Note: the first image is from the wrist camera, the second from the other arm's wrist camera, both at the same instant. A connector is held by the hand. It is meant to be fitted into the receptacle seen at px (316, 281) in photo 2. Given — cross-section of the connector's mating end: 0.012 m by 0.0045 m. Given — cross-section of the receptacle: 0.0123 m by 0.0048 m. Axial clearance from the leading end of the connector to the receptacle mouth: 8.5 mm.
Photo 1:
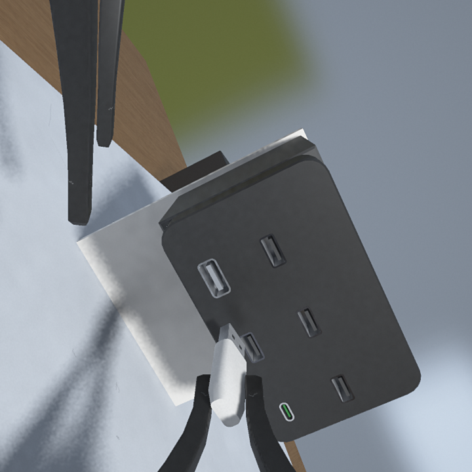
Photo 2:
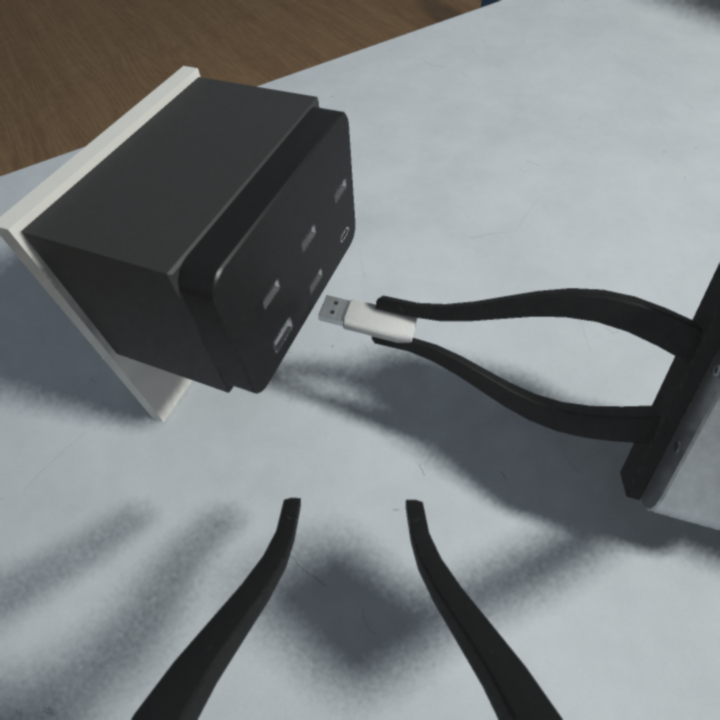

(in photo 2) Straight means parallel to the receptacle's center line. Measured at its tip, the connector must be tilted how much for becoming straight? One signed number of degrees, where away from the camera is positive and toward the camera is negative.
+6°
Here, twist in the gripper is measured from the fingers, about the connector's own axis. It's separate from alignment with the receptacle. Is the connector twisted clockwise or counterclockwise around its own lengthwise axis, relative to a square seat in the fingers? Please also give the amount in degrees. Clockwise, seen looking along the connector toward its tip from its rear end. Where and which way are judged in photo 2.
counterclockwise, 32 degrees
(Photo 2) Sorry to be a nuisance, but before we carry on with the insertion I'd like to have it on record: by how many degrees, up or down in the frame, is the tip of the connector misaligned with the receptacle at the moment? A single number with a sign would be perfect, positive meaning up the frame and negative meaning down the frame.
-2°
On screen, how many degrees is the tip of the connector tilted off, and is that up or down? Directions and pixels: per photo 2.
2°, down
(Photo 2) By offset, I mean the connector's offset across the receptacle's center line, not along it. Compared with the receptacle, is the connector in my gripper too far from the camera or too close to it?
It's too close to the camera.
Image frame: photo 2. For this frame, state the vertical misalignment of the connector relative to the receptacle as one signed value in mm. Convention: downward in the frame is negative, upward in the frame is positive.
-11 mm
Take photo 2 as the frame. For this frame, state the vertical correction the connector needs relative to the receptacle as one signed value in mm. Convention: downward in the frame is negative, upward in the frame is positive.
+11 mm
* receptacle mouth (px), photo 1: (251, 347)
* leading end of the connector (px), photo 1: (232, 336)
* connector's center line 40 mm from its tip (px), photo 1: (226, 406)
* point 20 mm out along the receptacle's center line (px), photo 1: (252, 373)
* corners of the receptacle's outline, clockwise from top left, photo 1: (240, 338), (250, 333), (263, 357), (253, 361)
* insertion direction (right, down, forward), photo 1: [0.03, -0.26, 0.96]
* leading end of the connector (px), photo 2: (322, 307)
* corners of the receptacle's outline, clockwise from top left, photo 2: (321, 268), (322, 275), (311, 293), (309, 286)
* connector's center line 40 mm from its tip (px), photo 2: (407, 328)
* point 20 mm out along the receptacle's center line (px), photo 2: (355, 291)
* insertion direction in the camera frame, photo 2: [-0.93, -0.28, 0.25]
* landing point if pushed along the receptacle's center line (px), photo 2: (305, 302)
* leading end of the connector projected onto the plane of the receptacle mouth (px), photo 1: (233, 326)
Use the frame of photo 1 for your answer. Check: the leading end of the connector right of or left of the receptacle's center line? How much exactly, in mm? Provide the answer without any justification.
left, 8 mm
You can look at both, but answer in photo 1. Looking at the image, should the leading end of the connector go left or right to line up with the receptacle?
right
